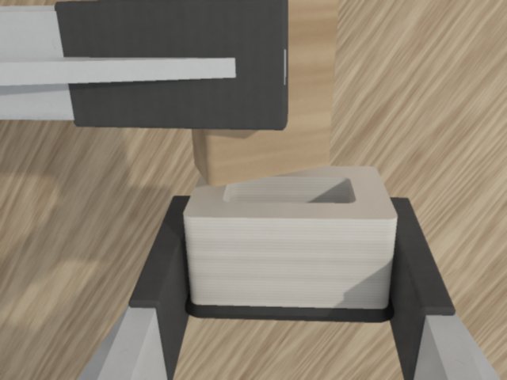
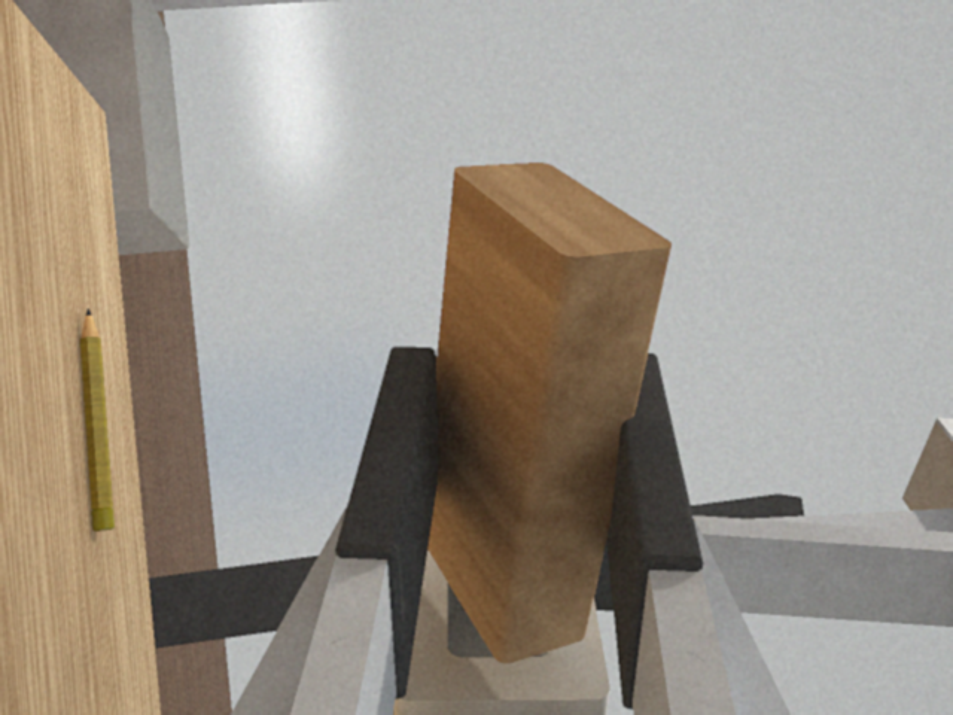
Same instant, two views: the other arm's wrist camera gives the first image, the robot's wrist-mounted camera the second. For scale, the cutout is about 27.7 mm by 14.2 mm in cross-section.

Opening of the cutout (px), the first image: (288, 188)
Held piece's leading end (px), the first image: (261, 163)
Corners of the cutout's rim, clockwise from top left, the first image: (229, 176), (349, 176), (357, 203), (221, 202)
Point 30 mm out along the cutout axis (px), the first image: (289, 46)
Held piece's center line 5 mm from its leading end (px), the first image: (260, 141)
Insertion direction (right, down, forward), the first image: [0.02, 0.92, 0.40]
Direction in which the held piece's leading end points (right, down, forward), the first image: [0.02, 0.88, 0.48]
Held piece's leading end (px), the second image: (498, 582)
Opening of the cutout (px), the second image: (495, 583)
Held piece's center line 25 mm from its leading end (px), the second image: (520, 432)
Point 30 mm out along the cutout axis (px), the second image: (502, 412)
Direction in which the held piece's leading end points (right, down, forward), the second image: [-0.10, 0.87, 0.49]
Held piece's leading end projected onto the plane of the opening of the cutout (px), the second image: (496, 613)
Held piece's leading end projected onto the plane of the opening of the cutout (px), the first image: (261, 188)
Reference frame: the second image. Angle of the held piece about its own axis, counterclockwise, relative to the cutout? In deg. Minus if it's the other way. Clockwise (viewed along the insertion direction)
25
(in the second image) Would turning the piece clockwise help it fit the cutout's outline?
Yes.
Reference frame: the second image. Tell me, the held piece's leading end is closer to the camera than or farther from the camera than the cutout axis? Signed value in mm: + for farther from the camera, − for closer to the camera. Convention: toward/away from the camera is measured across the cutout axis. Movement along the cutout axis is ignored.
-5.9
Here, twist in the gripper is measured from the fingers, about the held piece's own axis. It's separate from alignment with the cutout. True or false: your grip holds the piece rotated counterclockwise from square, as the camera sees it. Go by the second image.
True
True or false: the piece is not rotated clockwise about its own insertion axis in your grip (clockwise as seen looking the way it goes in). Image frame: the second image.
True
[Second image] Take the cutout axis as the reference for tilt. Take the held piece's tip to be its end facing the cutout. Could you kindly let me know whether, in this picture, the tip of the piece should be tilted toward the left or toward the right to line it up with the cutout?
The tip should be tilted toward the right.
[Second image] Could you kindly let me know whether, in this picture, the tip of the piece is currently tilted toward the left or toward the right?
The tip is tilted toward the left.
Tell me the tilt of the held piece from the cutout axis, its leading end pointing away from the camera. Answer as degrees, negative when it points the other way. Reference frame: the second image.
-1
